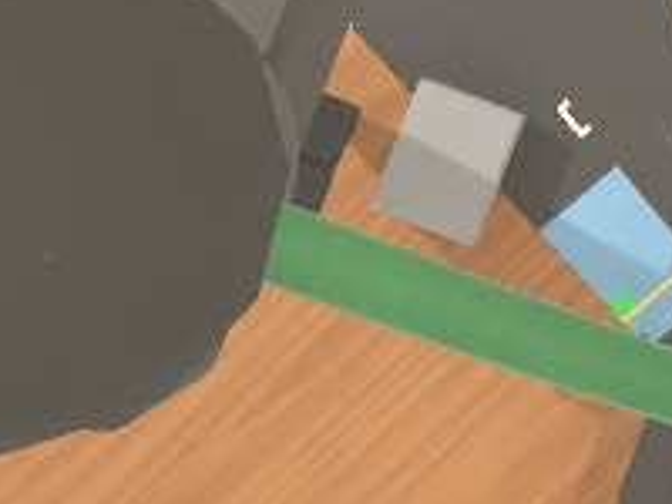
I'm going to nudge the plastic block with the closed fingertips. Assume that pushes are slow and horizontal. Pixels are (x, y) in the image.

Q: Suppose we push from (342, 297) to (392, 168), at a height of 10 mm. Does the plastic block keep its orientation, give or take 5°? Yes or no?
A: No
